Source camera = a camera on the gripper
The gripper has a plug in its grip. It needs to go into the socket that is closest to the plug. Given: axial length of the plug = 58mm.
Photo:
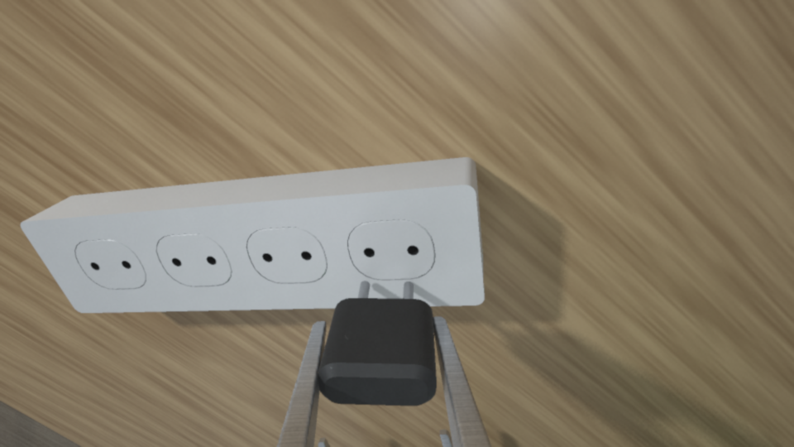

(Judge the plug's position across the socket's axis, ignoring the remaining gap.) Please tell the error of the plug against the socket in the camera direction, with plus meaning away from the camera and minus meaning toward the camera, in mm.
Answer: +16.4 mm
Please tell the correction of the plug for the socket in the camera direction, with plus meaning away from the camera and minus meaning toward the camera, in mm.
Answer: -16.4 mm
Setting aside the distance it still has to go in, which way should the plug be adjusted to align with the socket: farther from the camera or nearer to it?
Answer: Nearer
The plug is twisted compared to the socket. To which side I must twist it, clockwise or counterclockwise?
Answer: Counterclockwise
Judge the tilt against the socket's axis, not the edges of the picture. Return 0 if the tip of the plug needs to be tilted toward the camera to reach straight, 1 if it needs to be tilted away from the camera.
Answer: 0
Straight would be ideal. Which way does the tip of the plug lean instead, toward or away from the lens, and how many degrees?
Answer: Away from the lens, 4°
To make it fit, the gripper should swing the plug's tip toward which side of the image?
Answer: Right
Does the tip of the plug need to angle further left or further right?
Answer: Further right
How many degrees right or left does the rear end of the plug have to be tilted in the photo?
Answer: 6° left.
